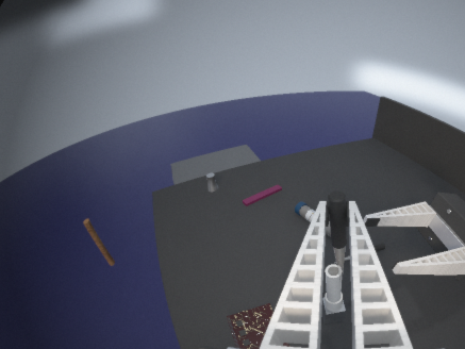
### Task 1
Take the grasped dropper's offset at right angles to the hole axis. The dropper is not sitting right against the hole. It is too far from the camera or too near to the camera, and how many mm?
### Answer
Too near to the camera, by 20.4 mm.

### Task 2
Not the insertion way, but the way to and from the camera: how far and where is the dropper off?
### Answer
20.4 mm too close to the camera

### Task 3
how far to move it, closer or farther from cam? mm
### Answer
farther, 20.4 mm

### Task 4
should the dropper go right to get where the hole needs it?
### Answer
no

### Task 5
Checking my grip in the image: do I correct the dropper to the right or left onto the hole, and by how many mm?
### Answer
Left, 7.2 mm

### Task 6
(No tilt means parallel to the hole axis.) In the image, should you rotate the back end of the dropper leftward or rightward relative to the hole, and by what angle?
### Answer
Rightward, 2°
